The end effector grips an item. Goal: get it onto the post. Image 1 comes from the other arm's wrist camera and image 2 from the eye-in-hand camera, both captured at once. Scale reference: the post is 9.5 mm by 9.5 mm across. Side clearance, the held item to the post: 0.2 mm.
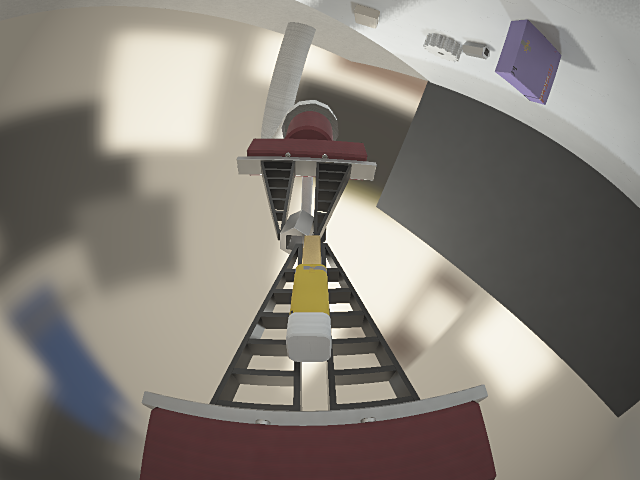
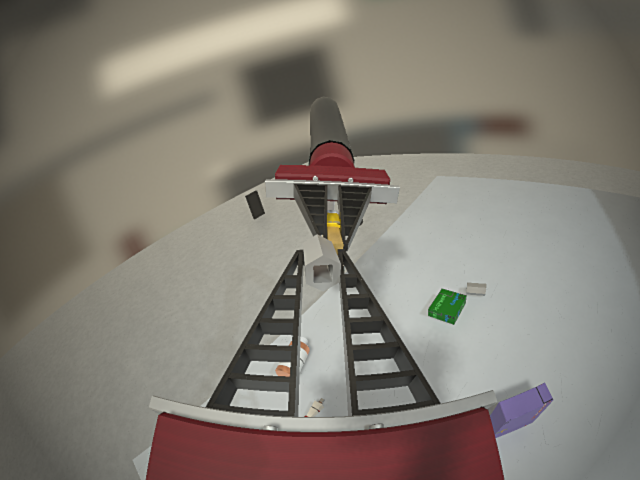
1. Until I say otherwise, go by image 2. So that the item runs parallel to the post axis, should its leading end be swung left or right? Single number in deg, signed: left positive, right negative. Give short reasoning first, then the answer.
Leading end at (317, 249)
30 mm back along its center line: (322, 270)
If it were straight, that would be at (317, 271)
The difference has a component of 5.4 px right
At about 1.95 px/mm, that's 5.4 / 1.95 = 2.8 mm
Its tail end leans asin(2.8 / 30) = 5° that way, so its leading end points left
Answer: -5
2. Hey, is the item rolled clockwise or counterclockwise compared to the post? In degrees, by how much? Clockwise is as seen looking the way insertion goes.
Counterclockwise, 3 degrees
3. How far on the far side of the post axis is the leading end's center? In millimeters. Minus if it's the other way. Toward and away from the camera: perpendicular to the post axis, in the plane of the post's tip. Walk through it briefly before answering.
Leading end at (317, 249), post at (335, 250)
Gap along the axis ≈ 1.0 mm
Pushed straight on, it lands at (317, 249)
Its miss has a component of 2.7 px toward the camera
Scale that way ≈ 1.49 px/mm
Offset = 2.7 / 1.49 = 1.8 mm
Answer: -1.8
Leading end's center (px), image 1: (293, 242)
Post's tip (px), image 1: (312, 242)
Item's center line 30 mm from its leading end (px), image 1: (301, 224)
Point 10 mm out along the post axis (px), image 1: (312, 235)
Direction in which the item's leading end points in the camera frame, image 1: [-0.07, 0.42, -0.91]
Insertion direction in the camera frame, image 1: [0.02, 0.42, -0.91]
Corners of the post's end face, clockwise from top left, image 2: (328, 243), (343, 243), (342, 257), (327, 257)
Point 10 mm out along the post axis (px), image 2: (336, 256)
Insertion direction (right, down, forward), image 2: [-0.01, -0.32, 0.95]
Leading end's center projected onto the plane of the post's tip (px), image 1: (293, 243)
